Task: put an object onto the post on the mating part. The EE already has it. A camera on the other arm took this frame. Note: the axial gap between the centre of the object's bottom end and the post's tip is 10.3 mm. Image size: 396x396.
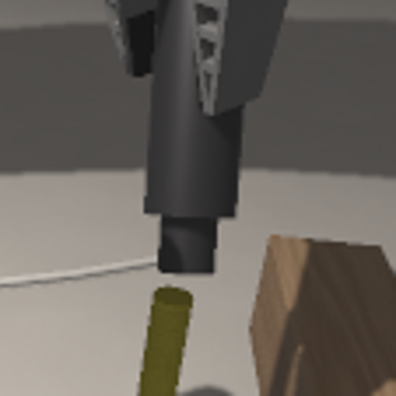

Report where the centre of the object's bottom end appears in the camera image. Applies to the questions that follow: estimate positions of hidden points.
(185, 272)
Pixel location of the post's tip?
(173, 296)
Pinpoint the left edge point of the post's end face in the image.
(153, 292)
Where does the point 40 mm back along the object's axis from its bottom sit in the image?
(195, 128)
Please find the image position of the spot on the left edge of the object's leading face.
(157, 270)
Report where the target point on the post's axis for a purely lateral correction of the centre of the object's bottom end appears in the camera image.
(178, 264)
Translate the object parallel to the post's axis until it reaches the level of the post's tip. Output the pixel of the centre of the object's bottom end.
(180, 304)
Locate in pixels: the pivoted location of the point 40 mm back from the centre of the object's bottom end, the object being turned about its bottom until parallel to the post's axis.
(209, 137)
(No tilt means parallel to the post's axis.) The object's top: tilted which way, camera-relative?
Away from the camera.
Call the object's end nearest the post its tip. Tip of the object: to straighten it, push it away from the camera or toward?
Away
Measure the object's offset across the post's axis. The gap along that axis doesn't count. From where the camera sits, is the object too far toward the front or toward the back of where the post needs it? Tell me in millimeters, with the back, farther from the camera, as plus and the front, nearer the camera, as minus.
-4.2 mm
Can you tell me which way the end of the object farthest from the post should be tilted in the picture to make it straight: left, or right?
Right
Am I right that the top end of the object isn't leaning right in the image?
Yes
